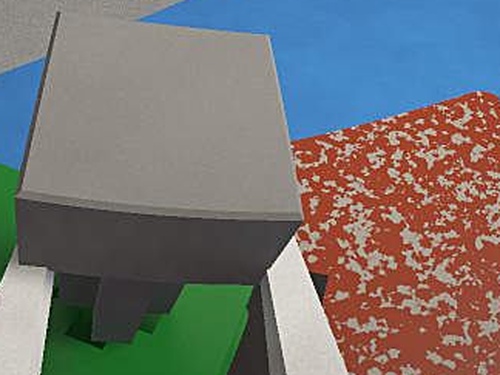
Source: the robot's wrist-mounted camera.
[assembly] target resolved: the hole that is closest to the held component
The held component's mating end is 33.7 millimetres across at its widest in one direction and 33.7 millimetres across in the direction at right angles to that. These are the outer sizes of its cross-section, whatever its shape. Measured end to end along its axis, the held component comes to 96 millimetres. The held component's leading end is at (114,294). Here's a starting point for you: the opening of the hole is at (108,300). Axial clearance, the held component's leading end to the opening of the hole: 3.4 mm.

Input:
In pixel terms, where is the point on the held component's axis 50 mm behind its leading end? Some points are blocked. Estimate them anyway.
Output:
(134,222)

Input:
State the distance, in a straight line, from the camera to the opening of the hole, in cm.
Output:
19.3 cm

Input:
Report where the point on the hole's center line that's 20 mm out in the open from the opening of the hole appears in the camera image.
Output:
(105,267)

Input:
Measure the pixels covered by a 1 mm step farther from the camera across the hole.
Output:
2.6

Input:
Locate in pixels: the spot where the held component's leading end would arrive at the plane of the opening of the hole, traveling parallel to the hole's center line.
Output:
(114,300)

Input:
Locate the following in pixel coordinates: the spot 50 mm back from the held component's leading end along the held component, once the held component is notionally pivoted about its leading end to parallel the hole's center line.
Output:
(105,195)

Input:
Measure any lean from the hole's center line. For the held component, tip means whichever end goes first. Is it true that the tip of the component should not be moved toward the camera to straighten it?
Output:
No

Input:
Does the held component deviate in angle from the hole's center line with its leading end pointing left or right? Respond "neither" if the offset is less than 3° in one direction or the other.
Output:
left

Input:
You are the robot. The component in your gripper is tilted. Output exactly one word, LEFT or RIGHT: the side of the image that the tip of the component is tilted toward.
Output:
LEFT

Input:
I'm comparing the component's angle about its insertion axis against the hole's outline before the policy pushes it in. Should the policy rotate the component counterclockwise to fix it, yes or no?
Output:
No.

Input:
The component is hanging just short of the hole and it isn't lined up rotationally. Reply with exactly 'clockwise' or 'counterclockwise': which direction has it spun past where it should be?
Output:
counterclockwise
